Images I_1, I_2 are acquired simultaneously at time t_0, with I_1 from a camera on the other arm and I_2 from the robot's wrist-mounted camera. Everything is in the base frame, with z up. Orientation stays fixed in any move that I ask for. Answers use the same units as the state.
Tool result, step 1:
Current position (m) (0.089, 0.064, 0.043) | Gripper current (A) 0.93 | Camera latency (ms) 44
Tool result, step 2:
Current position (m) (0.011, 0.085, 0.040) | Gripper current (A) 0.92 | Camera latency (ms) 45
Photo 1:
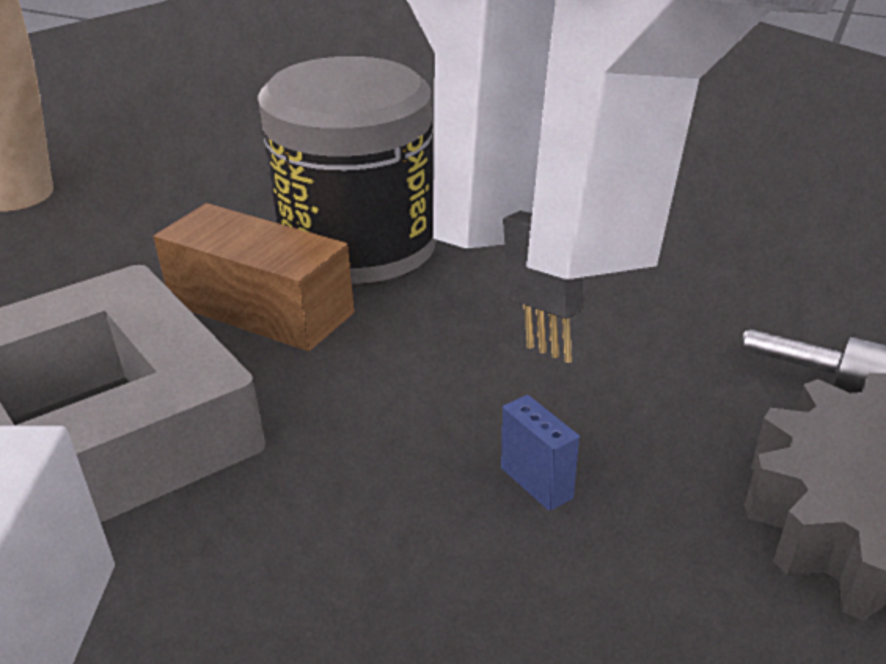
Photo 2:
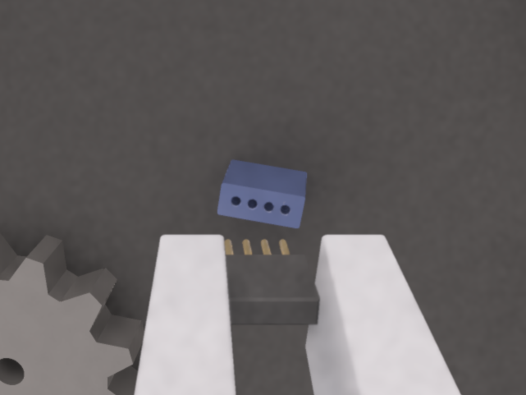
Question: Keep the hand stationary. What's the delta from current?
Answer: (0.000, 0.000, 0.000)
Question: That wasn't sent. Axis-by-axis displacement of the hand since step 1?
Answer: (-0.078, 0.021, -0.003)
